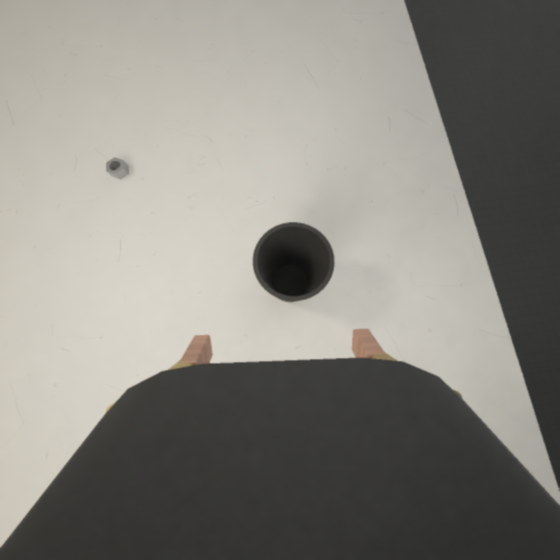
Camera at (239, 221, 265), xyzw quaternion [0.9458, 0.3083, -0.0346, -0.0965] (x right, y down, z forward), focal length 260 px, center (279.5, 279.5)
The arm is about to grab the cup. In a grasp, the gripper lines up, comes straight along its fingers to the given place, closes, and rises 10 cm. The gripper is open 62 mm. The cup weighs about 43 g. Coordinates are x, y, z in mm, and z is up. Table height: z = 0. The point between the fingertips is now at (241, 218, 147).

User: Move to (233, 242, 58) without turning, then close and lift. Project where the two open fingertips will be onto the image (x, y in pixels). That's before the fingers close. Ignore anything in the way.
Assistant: (251, 308) and (329, 305)

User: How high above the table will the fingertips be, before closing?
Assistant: 58 mm

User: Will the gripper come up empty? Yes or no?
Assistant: Yes

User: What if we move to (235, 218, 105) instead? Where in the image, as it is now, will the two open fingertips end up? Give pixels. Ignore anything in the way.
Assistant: (222, 335) and (324, 332)

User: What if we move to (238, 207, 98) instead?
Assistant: (215, 353) and (315, 349)

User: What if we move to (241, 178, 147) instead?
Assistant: (151, 424) and (299, 418)

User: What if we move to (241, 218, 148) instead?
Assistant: (211, 345) and (352, 339)

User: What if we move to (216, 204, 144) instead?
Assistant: (150, 335) and (286, 330)

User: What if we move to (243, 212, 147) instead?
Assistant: (206, 359) and (347, 354)

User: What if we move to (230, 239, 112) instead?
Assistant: (233, 301) and (338, 297)

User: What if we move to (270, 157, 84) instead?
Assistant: (211, 449) and (310, 445)
